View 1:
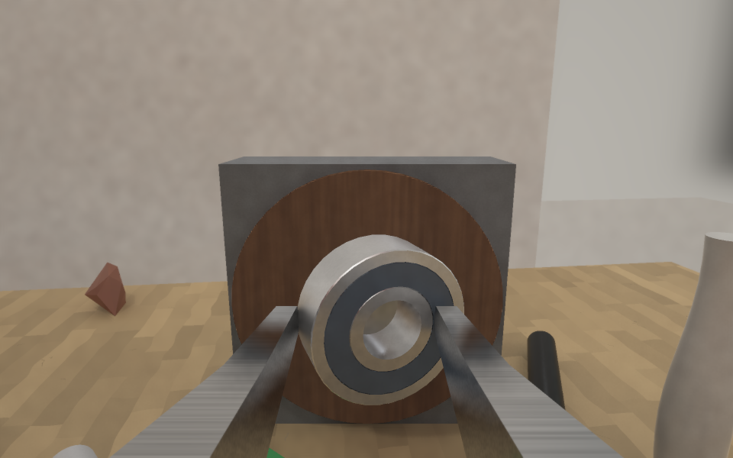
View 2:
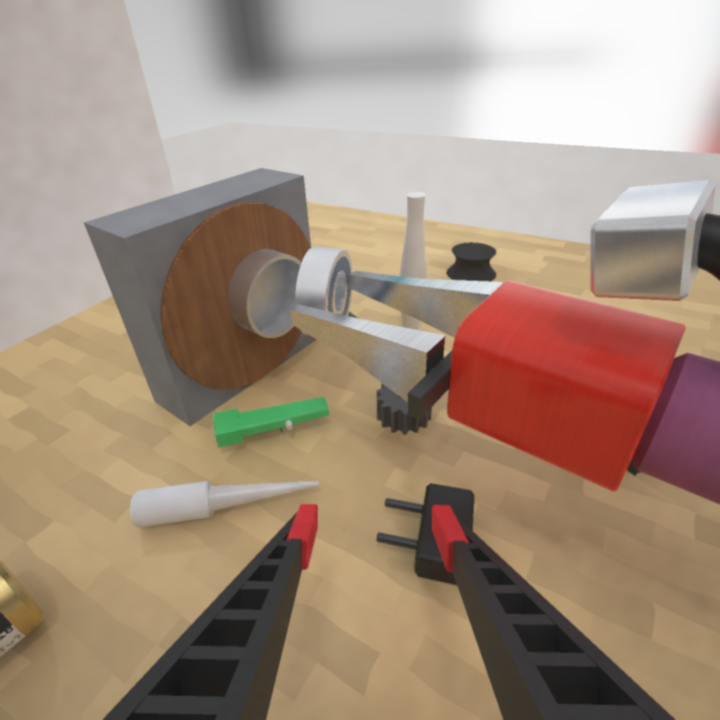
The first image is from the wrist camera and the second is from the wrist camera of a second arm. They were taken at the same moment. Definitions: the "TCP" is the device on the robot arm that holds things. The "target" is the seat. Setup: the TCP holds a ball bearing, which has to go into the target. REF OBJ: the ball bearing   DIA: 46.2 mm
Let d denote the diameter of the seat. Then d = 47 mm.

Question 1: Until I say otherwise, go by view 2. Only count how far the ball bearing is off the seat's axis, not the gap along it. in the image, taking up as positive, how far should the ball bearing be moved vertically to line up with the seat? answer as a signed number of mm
-9.7 mm
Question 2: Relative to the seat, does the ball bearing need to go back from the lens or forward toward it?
Back from the lens, 18.4 mm.
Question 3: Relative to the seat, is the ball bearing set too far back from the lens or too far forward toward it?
Too far forward toward the lens, 18.4 mm.
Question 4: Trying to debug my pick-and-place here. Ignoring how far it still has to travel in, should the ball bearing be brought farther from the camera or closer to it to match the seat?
Farther
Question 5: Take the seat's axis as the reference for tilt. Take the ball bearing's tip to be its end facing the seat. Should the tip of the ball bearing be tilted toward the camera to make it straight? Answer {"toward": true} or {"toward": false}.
{"toward": false}
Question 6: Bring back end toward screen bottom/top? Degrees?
Toward screen bottom, 12°
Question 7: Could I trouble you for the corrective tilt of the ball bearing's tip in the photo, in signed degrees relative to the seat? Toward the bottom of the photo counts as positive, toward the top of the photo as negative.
-12°
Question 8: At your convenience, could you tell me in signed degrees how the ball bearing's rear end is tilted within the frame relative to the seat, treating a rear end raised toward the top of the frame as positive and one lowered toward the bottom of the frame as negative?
+12°
